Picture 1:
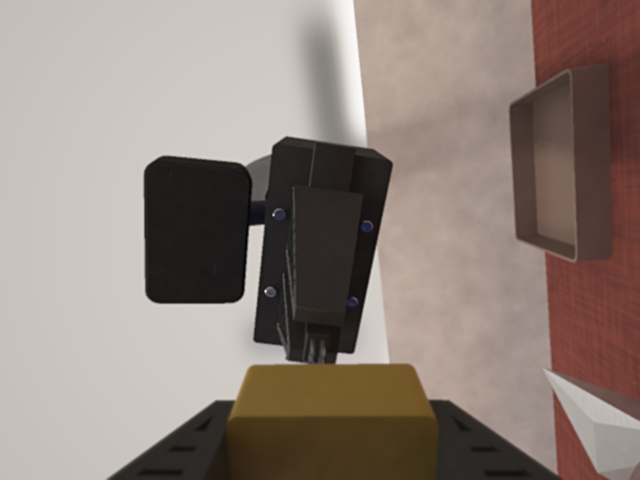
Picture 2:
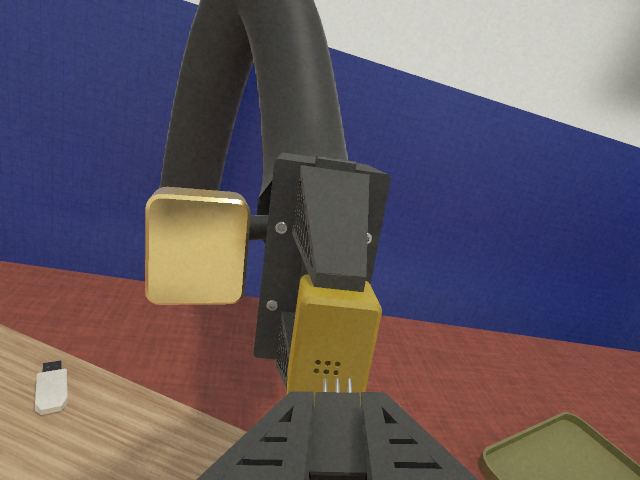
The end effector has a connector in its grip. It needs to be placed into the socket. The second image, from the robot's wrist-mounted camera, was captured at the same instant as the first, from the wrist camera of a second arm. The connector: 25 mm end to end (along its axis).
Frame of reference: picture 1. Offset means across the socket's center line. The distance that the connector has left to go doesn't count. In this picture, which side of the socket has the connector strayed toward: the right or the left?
It has strayed toward the left.
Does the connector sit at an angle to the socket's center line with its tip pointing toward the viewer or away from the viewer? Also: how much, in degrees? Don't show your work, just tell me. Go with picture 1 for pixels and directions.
away, 6°
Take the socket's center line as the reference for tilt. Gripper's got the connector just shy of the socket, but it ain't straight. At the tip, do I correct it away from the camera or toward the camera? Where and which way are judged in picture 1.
Toward
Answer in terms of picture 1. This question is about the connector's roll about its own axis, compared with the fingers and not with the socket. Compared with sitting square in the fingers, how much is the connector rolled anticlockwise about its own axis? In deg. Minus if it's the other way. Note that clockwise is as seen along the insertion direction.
0
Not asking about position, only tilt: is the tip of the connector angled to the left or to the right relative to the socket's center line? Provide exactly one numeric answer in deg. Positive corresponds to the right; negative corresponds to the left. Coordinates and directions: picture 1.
1
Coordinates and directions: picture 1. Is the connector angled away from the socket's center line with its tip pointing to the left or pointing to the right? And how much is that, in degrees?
right, 1°
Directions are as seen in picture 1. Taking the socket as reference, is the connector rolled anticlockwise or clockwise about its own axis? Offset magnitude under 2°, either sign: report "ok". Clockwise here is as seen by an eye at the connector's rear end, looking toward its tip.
anticlockwise
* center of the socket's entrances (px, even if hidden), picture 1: (340, 399)
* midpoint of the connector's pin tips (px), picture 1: (316, 364)
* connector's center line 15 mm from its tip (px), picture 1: (316, 329)
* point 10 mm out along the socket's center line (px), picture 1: (338, 371)
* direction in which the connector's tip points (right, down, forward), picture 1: [0.00, 0.33, -0.95]
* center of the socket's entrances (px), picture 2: (327, 368)
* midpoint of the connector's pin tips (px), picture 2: (337, 385)
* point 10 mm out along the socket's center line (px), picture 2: (330, 394)
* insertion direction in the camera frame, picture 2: [-0.06, -0.28, 0.96]
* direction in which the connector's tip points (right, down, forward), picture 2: [0.04, -0.25, 0.97]
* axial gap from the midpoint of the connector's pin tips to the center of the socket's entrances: 14 mm
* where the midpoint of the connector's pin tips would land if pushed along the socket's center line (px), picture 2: (331, 350)
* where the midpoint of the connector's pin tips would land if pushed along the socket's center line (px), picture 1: (314, 401)
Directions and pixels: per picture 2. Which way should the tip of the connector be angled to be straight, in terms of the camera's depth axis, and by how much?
Toward the camera, 3°
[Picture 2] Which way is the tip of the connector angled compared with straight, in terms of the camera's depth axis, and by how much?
Away from the camera, 3°
